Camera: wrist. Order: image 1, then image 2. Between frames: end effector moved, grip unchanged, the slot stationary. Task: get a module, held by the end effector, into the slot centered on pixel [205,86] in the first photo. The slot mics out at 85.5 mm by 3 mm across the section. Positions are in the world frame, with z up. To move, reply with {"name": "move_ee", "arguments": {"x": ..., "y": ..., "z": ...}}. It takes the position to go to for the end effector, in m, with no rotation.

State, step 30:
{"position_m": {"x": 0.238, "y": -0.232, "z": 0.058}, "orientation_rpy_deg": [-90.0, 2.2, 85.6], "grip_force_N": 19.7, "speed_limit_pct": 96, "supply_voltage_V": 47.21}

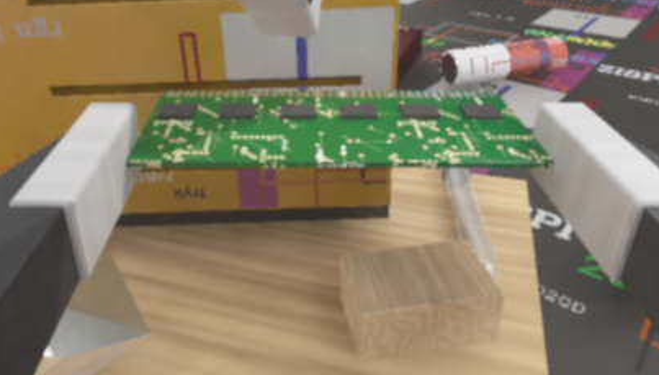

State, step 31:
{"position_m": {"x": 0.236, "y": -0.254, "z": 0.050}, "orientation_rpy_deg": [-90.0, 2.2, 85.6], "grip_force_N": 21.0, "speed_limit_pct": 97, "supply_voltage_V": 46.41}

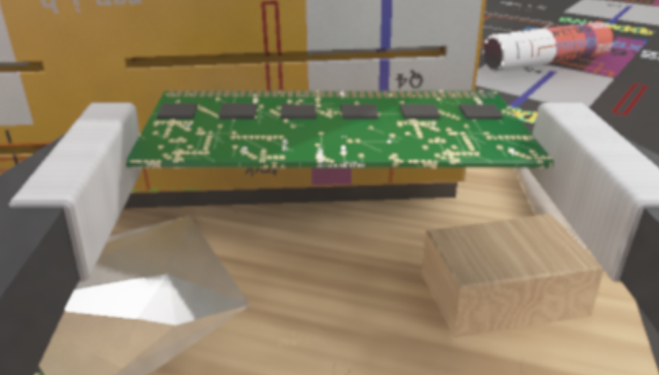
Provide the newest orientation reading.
[-90.0, 2.2, 85.6]
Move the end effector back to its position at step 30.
{"name": "move_ee", "arguments": {"x": 0.238, "y": -0.232, "z": 0.058}}
